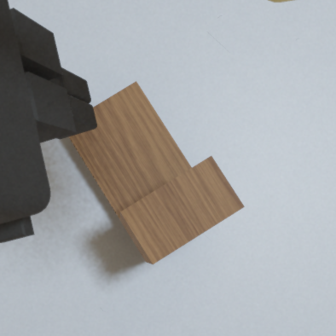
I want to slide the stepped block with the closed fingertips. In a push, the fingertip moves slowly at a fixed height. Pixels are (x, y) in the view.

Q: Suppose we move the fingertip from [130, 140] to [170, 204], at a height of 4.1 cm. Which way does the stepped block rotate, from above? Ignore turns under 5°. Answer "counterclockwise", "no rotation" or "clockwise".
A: no rotation

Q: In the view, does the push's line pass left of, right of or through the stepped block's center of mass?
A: Through it

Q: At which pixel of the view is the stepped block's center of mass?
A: [159, 193]

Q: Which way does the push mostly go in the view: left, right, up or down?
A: down
